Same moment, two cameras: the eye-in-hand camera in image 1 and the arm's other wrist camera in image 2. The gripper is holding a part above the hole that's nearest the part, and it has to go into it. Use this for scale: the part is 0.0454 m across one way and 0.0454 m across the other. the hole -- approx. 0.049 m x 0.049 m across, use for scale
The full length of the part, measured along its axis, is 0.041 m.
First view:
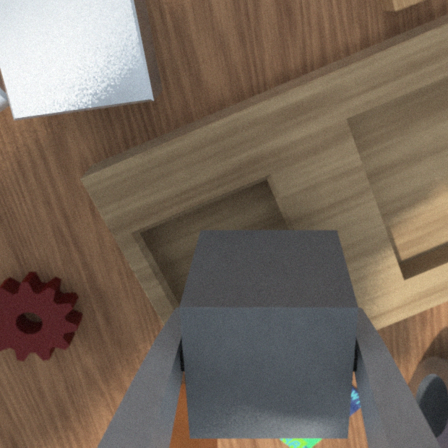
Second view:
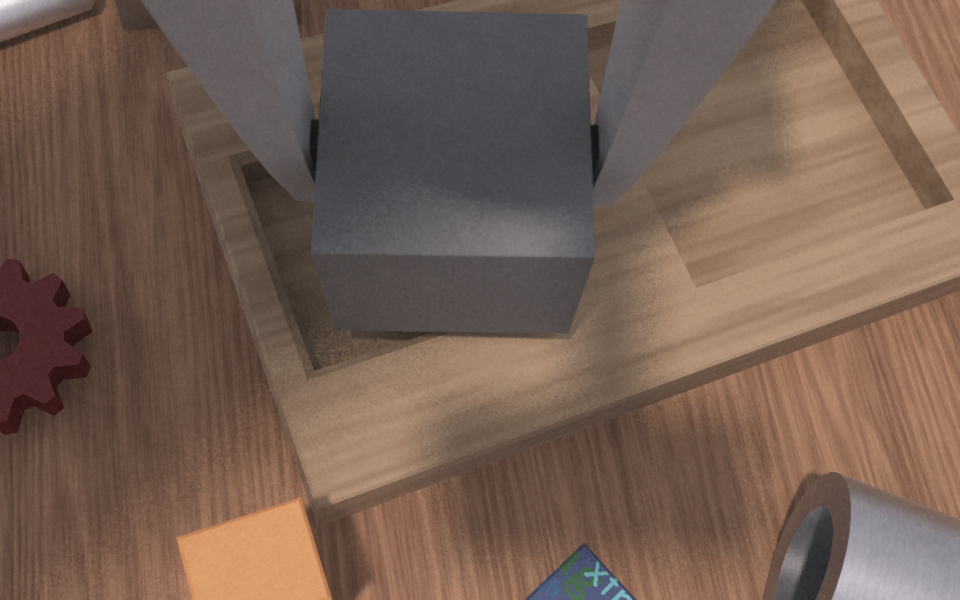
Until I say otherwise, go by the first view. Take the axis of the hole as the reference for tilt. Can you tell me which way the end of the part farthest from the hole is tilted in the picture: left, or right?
Left
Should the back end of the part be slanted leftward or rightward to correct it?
It should be slanted rightward.
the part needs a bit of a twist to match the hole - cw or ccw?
ccw
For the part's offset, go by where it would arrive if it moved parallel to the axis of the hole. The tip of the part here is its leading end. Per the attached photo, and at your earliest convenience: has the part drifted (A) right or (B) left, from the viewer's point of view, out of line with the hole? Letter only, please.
A
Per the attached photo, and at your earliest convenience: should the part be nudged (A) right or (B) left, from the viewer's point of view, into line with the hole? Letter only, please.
B
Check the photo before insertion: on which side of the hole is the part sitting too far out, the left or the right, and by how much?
The right, 12.5 mm
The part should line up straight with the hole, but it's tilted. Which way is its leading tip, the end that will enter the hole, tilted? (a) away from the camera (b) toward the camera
b
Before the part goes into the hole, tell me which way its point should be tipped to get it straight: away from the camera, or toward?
Away
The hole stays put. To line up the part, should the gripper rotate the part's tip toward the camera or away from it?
Rotate the tip 3° away from the camera.
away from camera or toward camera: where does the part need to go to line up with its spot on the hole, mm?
toward camera, 5.0 mm
